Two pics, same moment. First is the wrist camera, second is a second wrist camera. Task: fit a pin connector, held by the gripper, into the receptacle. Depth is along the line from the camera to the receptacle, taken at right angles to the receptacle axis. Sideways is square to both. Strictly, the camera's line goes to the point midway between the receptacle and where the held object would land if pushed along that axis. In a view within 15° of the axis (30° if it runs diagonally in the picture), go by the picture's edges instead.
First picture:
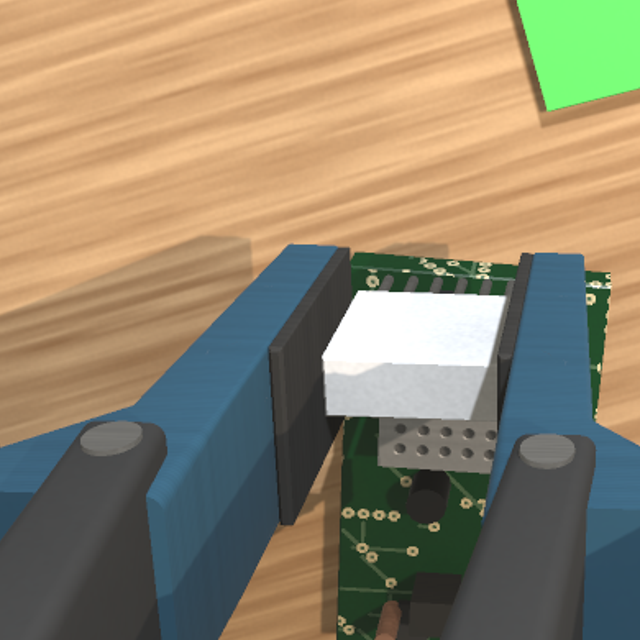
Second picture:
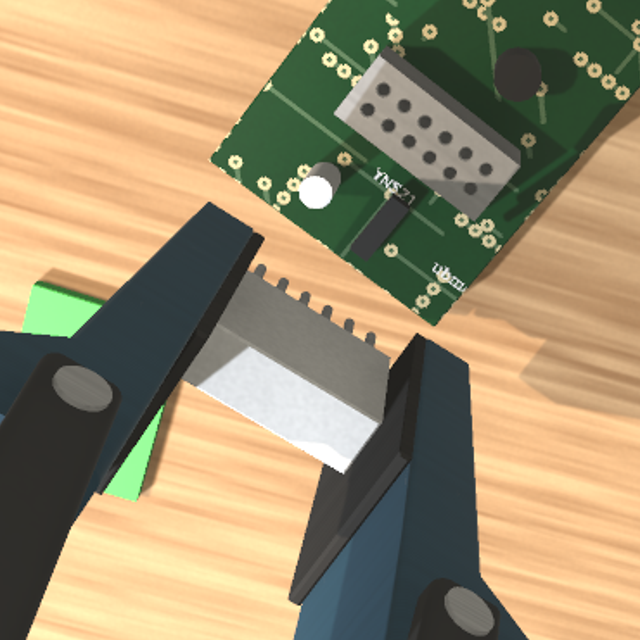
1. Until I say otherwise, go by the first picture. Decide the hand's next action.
Tilt the pin connector's rear end 2.6° to the near side, pivoting on its leading end. Twist it 3.8° clockwise, as seen from its rear end. Move the pin connector 6 mm right and 27 mm to the far side. Then slide it straight in.
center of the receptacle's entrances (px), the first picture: (456, 443)
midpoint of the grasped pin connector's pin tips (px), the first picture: (450, 292)
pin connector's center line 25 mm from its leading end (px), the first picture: (418, 383)
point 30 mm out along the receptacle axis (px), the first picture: (430, 568)
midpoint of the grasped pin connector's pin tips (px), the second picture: (309, 312)
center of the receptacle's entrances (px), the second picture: (427, 140)
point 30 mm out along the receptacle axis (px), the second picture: (407, 202)
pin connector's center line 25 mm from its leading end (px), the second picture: (283, 393)
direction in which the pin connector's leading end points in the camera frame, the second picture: [-0.04, -0.27, 0.96]
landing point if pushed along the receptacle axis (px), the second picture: (316, 298)
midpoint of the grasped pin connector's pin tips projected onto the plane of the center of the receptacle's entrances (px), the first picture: (455, 278)
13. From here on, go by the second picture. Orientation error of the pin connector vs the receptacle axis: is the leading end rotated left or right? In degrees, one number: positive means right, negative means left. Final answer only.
-2.7
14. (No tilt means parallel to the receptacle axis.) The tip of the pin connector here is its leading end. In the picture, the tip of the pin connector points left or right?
left
